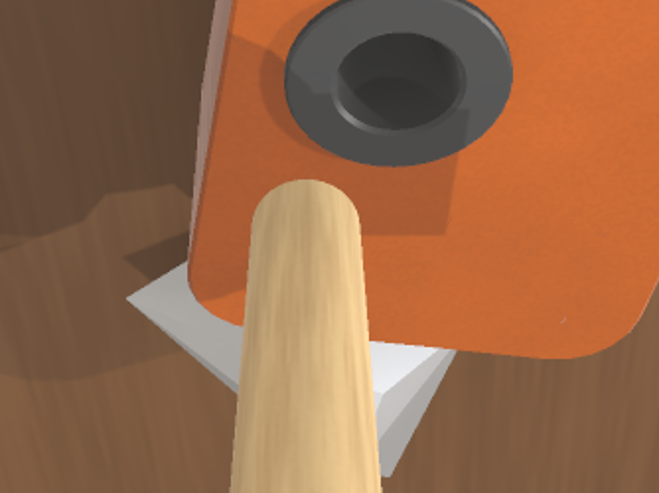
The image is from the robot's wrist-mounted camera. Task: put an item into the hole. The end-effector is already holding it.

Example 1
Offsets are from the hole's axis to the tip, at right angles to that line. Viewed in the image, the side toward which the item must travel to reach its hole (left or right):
Right

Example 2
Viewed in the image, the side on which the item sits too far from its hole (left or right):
Left

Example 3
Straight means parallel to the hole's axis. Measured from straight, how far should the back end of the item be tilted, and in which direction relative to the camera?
18°, away from the camera

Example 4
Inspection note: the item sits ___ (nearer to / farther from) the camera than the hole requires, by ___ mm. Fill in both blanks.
Farther from, 1.9 mm

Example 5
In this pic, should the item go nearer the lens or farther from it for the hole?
Nearer
